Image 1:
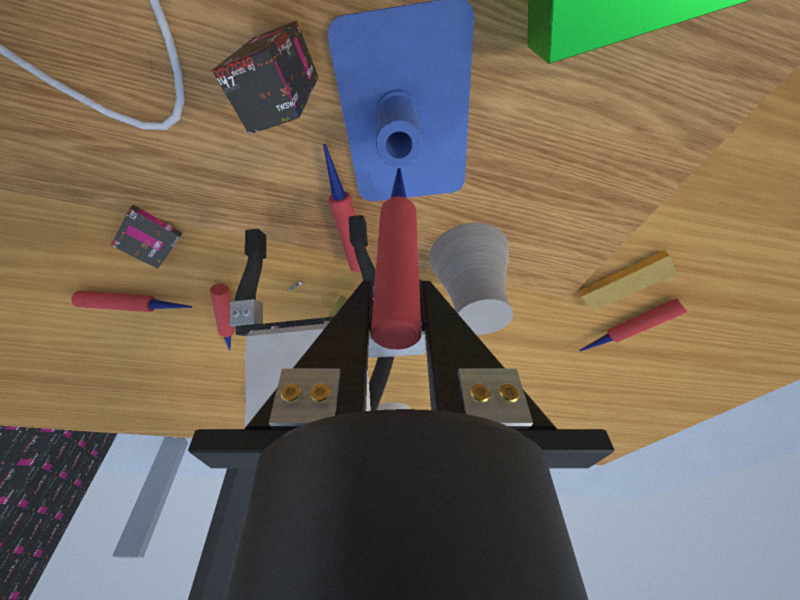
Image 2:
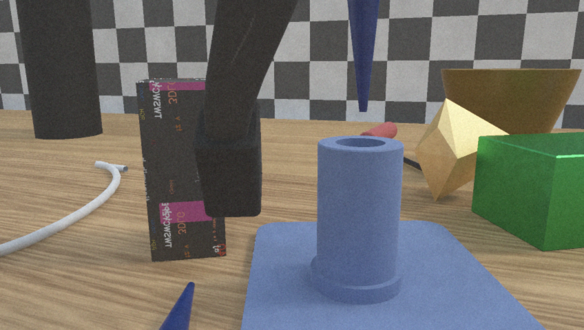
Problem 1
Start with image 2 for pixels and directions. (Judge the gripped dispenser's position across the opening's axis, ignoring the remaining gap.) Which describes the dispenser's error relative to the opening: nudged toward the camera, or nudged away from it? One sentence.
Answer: It's nudged toward the camera.
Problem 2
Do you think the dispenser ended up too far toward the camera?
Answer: Yes
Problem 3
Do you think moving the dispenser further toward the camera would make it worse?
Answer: Yes
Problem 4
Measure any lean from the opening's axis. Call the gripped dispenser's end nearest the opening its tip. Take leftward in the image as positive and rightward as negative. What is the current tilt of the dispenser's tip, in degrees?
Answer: -2°
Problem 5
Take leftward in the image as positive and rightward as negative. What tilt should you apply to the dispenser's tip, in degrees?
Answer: 2°
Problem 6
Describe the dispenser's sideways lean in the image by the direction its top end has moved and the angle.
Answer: Left, 2°
